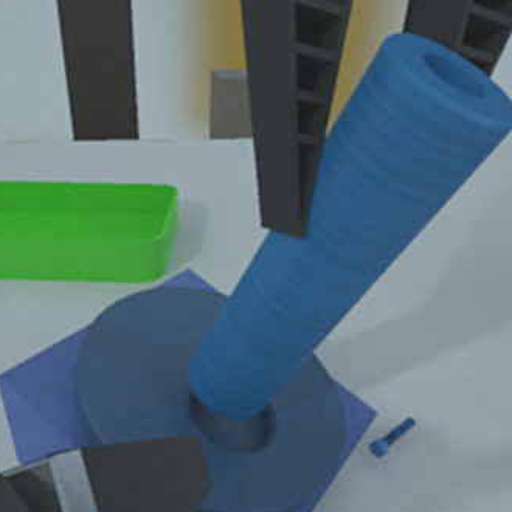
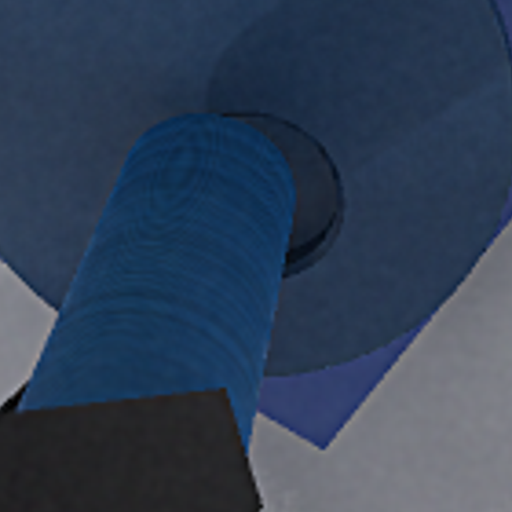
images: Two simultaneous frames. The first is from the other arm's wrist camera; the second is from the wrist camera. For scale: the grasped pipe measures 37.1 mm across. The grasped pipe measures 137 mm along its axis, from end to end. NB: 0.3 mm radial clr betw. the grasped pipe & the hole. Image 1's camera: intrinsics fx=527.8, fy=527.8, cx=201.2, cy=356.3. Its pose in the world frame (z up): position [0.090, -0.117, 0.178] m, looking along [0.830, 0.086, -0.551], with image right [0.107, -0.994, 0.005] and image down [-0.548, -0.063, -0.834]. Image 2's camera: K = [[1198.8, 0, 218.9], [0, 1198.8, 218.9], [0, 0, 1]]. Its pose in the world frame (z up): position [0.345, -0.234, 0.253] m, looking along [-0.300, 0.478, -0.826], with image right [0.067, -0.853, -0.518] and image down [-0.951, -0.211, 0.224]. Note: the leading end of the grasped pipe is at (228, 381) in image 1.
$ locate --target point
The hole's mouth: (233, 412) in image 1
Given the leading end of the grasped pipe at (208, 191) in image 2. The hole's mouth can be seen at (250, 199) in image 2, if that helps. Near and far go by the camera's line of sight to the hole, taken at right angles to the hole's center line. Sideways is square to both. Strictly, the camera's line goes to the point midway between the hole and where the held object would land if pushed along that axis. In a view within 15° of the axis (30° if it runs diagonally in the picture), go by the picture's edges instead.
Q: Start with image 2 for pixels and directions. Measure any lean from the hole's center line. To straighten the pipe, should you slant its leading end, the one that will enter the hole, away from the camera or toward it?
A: away

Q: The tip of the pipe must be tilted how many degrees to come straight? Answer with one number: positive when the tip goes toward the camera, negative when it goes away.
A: -4°

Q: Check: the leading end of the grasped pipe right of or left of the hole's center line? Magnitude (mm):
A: Left, 9.1 mm

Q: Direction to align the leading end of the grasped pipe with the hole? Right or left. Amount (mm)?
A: Right, 9.1 mm

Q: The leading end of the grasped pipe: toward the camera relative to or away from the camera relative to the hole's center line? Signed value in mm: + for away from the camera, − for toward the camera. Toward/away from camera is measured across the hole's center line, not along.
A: -3.5

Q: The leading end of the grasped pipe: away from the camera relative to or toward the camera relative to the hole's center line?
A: Toward

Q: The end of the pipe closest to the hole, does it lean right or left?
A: It leans left.
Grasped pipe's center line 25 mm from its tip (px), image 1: (253, 347)
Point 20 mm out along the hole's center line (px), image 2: (232, 241)
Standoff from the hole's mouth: 11.2 mm
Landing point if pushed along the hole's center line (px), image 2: (219, 169)
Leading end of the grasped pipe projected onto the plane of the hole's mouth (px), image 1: (220, 396)
